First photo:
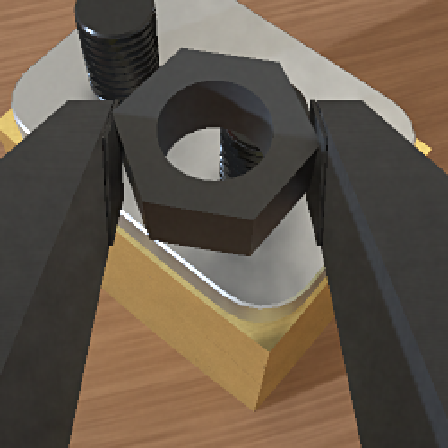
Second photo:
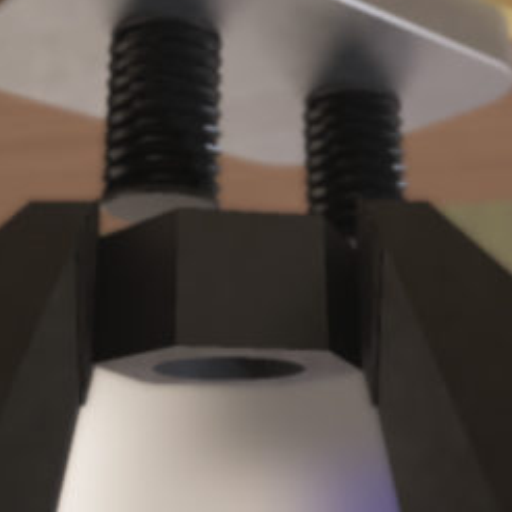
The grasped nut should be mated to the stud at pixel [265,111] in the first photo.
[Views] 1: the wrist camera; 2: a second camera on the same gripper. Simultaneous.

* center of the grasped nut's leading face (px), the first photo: (214, 173)
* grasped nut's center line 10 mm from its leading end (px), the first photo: (214, 141)
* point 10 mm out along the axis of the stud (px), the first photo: (268, 79)
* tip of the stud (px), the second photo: (160, 210)
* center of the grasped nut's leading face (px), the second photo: (229, 242)
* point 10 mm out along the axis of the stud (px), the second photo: (158, 288)
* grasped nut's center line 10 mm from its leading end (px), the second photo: (229, 334)
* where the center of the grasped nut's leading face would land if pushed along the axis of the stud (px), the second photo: (229, 168)
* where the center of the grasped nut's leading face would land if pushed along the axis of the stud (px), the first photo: (214, 197)

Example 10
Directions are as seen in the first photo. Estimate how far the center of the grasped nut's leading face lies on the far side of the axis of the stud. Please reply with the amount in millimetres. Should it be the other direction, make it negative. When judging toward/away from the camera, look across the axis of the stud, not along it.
-17.0

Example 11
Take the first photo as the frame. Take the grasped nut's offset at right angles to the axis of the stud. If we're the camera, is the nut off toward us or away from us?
toward us
